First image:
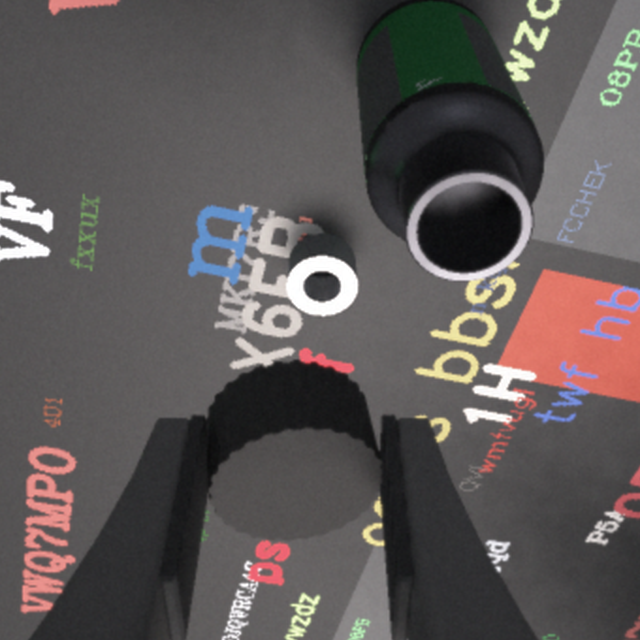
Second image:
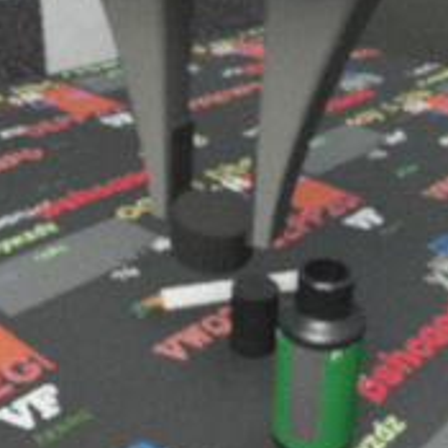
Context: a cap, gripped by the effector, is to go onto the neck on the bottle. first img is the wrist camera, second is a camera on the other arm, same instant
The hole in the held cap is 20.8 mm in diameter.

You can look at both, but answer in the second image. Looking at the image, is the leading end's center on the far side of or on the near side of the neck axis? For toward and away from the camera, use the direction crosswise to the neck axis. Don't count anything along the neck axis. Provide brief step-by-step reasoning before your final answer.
The second image: leading end at (211, 247), neck at (326, 271)
The first image: leading end at (287, 419), neck at (469, 229)
Let g be the gap along the axis, d the offset away from the second image's camera, and s the offset to the right in the second image
s ≈ -36.2 mm
In the second image it looks 3.6 mm out along the axis: 0.86 g + 0.51 d + 0.04 s = 3.6
In the first image it looks 20.7 mm out along the axis: 0.53 g - 0.84 d - 0.1 s = 20.7
Solving: g = 13.0 mm, d = -12.1 mm
Answer: near side
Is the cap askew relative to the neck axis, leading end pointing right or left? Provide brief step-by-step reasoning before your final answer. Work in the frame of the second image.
Leading end at (211, 247)
10 mm back along its center line: (214, 220)
If it were straight, that would be at (211, 218)
The difference has a component of 3.4 px right
At about 3.39 px/mm, that's 3.4 / 3.39 = 1.0 mm
Its tail end leans asin(1.0 / 10) = 6° that way, so its leading end points left
Answer: left
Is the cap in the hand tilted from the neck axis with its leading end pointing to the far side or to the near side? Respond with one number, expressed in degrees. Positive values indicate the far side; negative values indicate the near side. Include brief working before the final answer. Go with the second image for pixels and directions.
If it were straight, the cap would be seen about 61° from end-on
It's seen about 53° from end-on
Its tail end leans 61 - 53 = 8° to the near side, so its leading end points to the far side
Answer: 8
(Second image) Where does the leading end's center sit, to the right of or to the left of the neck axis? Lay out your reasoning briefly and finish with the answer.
Leading end at (211, 247), neck at (326, 271)
Gap along the axis ≈ 13.2 mm
Pushed straight on, it lands at (211, 285)
Its miss has a component of 114.4 px left
Scale that way ≈ 3.16 px/mm
Offset = 114.4 / 3.16 = 36.2 mm
Answer: left
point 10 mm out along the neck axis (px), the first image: (479, 265)
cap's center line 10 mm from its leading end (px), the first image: (294, 469)
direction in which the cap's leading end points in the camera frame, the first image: [-0.14, -0.65, 0.75]
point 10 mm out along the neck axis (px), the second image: (328, 243)
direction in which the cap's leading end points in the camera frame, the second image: [-0.15, 0.82, 0.55]
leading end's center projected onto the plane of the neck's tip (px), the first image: (290, 366)
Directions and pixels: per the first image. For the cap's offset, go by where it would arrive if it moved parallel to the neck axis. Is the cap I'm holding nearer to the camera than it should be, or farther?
It's farther than it should be.
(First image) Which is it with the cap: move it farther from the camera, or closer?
Move it closer to the camera, 23.6 mm.
